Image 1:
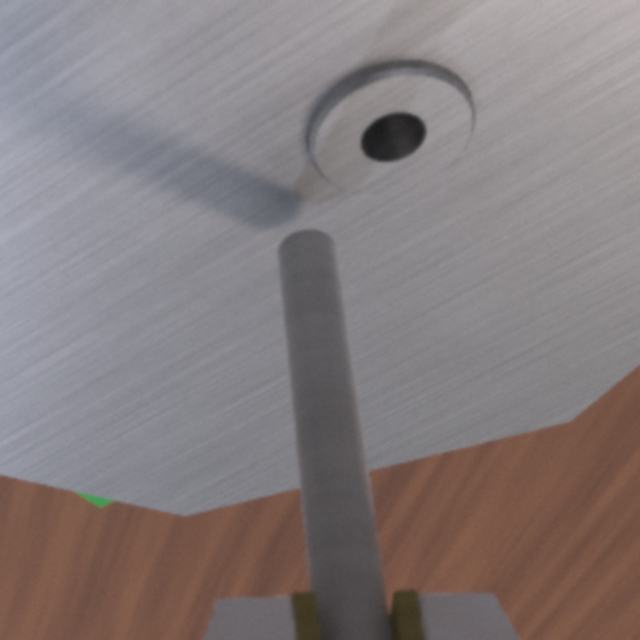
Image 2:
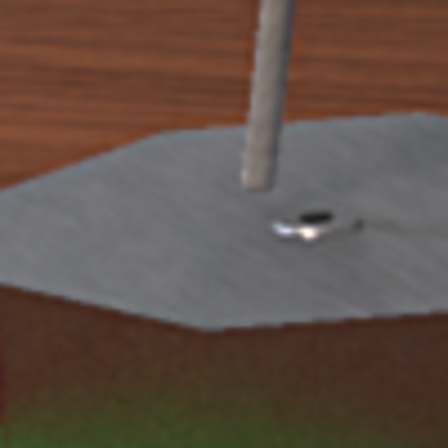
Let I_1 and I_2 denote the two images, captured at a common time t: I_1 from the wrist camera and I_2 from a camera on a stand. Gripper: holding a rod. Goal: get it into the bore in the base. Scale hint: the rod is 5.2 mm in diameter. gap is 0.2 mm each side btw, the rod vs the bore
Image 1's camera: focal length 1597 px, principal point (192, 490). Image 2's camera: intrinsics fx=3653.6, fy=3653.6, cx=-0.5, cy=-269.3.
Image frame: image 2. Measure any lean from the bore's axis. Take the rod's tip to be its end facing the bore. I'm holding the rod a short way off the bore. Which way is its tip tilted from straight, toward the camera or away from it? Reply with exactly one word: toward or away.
toward
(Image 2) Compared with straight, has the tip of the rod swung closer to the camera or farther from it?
closer
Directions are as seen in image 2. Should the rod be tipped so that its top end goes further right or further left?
left
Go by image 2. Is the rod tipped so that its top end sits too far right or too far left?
right
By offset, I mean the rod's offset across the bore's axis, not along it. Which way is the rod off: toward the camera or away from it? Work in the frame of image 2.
Away from the camera, 8.4 mm.
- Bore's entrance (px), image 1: (393, 137)
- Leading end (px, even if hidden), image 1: (306, 247)
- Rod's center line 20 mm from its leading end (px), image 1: (326, 410)
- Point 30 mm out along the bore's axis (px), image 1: (482, 432)
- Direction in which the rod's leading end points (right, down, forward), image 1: [-0.03, -0.73, 0.68]
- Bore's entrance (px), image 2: (316, 217)
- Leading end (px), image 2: (258, 190)
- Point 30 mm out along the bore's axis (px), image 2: (304, 22)
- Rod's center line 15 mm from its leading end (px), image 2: (268, 93)
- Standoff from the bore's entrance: 2.2 mm
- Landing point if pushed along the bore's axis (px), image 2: (258, 204)
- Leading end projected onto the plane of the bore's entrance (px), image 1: (301, 229)
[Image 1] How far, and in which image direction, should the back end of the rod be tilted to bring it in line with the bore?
4° to the right
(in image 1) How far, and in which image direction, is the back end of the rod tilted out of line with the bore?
4° to the left
